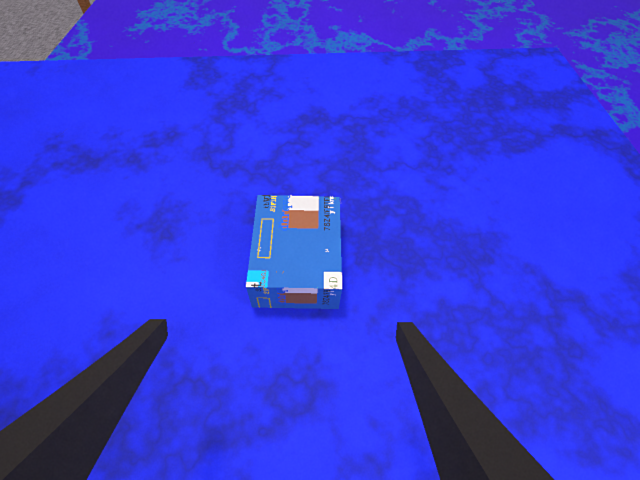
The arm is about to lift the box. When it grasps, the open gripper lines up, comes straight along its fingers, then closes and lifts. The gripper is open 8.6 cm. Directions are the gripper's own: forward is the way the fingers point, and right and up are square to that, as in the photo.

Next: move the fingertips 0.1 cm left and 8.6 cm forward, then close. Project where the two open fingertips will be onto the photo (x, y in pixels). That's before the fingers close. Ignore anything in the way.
(219, 253) and (365, 255)

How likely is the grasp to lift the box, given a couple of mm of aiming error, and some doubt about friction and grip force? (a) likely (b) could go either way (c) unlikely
a

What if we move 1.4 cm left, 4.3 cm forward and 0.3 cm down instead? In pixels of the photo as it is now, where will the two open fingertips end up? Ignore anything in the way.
(170, 287) and (349, 290)

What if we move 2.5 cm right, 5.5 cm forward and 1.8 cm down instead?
(255, 305) and (417, 307)

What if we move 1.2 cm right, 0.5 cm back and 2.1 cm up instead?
(190, 280) and (437, 284)
